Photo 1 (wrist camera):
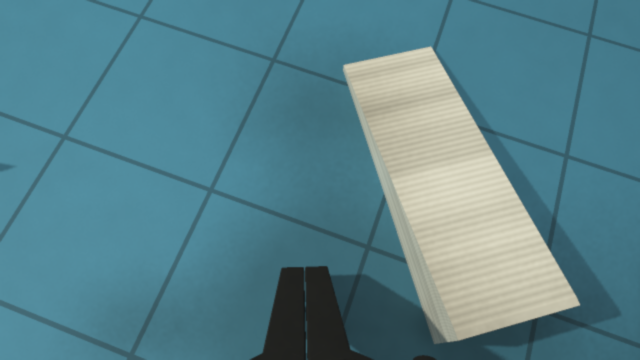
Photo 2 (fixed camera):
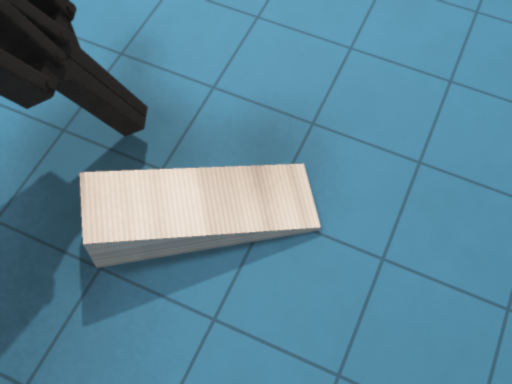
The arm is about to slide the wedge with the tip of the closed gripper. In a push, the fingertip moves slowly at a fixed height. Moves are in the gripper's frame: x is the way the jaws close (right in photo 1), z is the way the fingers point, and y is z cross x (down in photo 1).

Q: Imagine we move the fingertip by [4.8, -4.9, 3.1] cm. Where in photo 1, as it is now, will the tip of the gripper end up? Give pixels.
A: [446, 103]

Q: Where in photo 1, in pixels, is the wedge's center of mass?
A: [451, 208]

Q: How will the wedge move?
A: It slides, and turns clockwise by about 35° (seen from above).
